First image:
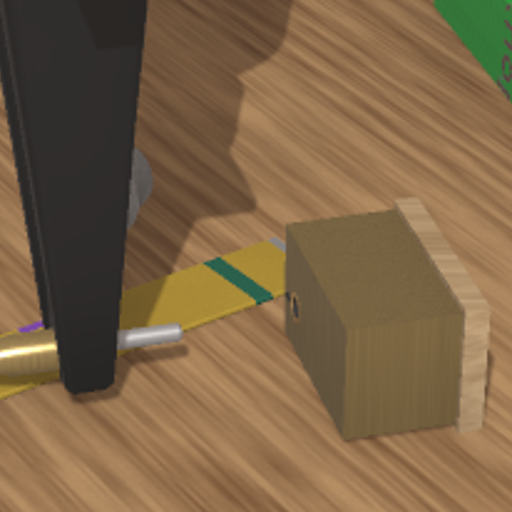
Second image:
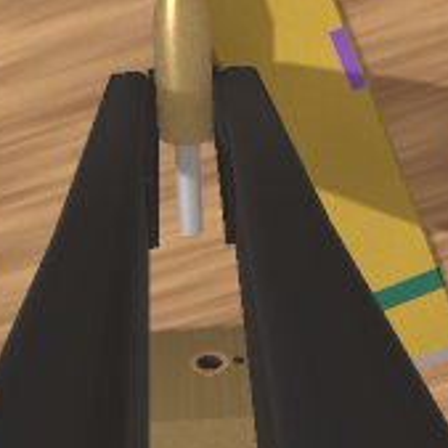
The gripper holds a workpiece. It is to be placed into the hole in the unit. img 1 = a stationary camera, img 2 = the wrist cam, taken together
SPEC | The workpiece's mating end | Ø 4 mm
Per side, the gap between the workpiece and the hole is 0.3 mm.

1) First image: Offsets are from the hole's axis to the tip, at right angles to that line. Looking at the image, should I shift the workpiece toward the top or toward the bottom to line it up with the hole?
Shift it toward the top of the image.
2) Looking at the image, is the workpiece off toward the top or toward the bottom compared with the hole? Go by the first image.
It's off toward the bottom of the image.
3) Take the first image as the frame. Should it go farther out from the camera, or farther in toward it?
Farther out from the camera, 1.3 mm.
